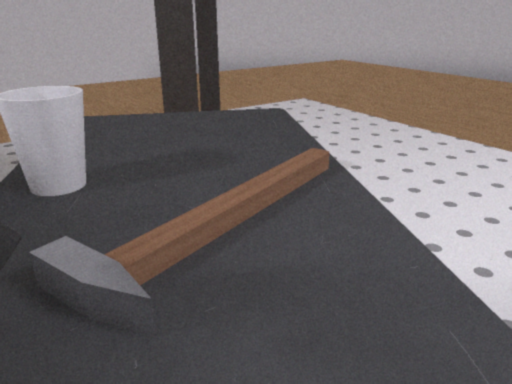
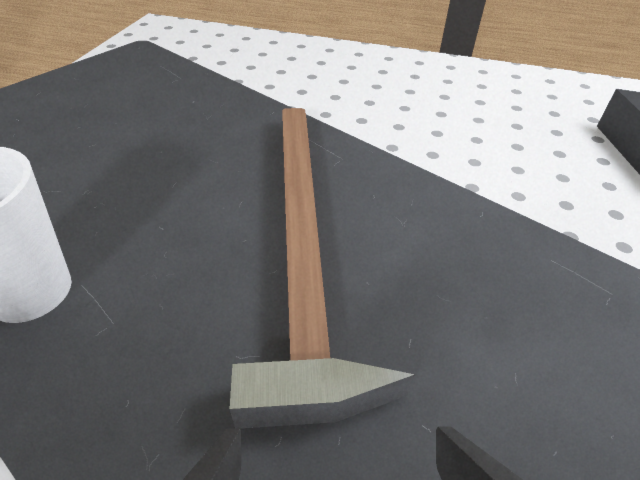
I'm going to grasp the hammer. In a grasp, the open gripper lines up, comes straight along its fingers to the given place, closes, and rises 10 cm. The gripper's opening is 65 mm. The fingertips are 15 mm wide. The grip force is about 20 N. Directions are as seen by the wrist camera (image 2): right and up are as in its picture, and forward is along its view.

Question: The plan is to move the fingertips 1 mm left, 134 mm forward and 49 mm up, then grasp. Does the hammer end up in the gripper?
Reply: Yes.

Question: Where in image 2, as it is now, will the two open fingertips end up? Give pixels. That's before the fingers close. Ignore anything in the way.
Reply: [276, 272] and [380, 272]

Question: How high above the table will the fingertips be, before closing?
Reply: 8 mm

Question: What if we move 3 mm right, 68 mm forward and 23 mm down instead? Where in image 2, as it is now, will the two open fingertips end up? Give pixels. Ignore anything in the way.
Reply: [271, 431] and [405, 429]
